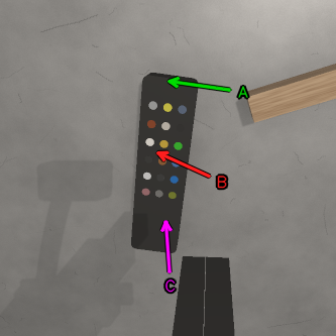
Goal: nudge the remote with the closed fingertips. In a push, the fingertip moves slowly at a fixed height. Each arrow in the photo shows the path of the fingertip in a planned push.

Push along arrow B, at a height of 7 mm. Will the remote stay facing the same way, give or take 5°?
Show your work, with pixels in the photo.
The push goes from [209, 176] to [158, 152].
In the photo, it goes mostly left.
The center of mass is at [162, 169].
The push's line passes above the center of mass.
Pushing left, above the center of mass, turns it counterclockwise.
Answer: No
